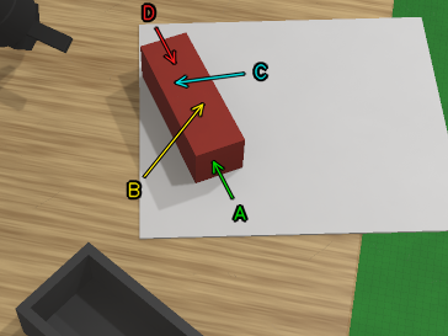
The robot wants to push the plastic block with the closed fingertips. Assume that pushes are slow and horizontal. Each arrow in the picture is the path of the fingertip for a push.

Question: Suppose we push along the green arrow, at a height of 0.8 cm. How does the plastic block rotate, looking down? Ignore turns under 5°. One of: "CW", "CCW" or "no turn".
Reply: no turn
